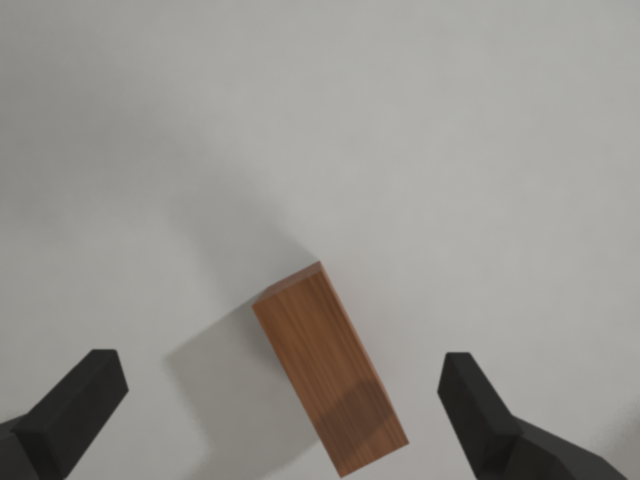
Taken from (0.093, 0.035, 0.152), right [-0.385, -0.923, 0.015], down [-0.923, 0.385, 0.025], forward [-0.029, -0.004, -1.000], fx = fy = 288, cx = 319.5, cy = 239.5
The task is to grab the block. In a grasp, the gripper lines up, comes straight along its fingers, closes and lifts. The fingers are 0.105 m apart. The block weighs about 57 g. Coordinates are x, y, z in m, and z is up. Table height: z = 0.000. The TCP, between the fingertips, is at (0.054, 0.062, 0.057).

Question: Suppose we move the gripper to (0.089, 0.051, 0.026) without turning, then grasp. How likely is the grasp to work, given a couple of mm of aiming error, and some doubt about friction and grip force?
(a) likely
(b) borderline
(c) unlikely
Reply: c

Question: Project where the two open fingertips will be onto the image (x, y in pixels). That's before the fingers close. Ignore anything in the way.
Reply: (162, 254) and (403, 257)

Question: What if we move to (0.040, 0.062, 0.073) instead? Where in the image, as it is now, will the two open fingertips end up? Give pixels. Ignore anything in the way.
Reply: (104, 445) and (484, 446)

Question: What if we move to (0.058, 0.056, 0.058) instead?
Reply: (134, 353) and (453, 356)

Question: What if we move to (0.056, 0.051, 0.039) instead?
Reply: (179, 332) and (445, 334)

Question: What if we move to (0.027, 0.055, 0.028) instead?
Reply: (208, 389) and (449, 390)
